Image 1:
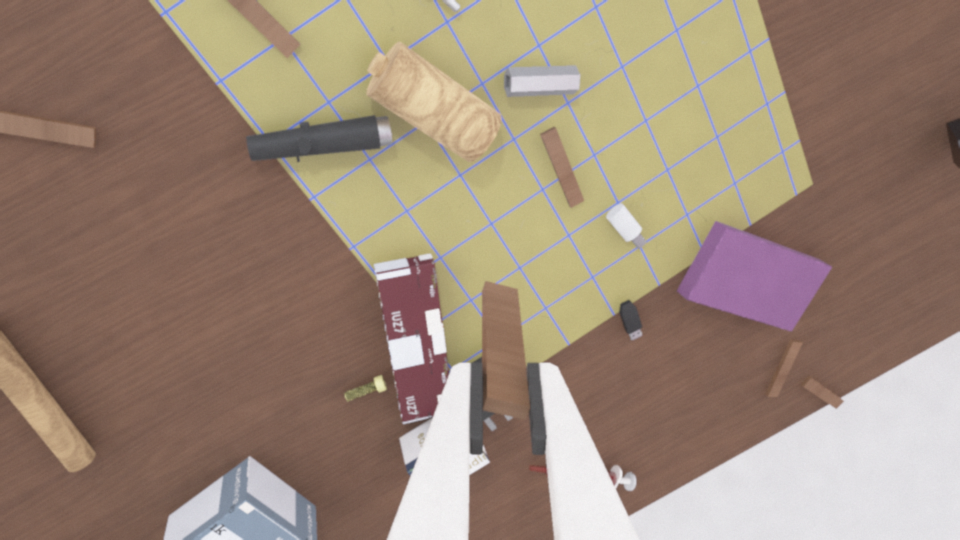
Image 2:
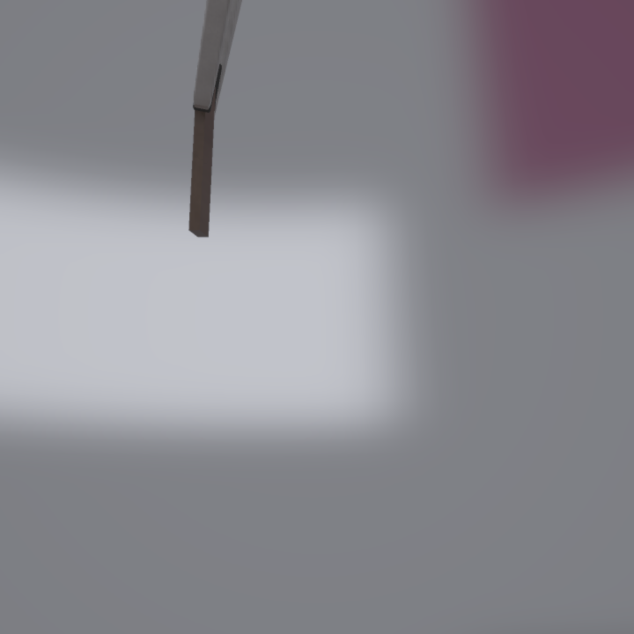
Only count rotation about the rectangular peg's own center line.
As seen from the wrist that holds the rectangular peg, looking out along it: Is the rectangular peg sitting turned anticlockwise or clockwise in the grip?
clockwise
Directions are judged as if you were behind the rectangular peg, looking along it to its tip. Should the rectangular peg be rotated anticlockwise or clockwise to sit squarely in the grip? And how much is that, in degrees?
16.1° anticlockwise
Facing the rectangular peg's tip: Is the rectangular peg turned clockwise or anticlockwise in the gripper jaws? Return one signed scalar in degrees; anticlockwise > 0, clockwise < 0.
16.1
